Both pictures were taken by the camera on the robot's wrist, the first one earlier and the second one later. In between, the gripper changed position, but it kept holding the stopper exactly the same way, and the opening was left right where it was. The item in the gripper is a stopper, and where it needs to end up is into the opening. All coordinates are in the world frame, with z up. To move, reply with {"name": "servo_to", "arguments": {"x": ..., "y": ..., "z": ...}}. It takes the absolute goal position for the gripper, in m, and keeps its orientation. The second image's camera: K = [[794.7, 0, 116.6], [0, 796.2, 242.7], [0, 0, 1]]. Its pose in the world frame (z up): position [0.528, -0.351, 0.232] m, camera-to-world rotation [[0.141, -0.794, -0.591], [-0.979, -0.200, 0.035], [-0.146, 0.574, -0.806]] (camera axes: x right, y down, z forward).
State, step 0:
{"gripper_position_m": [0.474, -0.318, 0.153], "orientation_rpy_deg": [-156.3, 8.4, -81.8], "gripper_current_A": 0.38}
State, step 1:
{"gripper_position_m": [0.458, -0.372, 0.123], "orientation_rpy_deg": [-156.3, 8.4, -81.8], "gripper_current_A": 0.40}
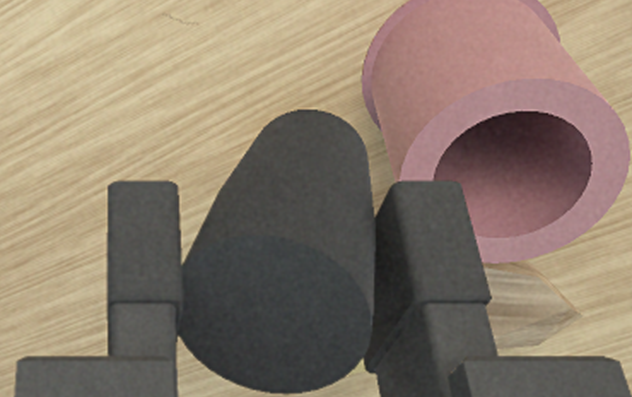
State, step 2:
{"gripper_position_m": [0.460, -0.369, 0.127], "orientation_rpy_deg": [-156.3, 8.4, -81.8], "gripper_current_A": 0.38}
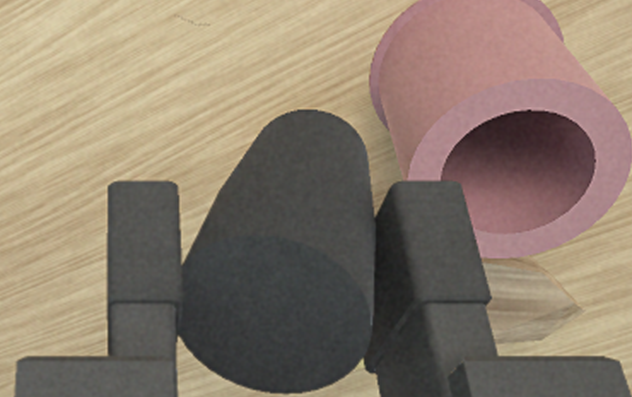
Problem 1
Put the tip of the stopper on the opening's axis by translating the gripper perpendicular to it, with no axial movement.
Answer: {"name": "servo_to", "arguments": {"x": 0.461, "y": -0.407, "z": 0.127}}
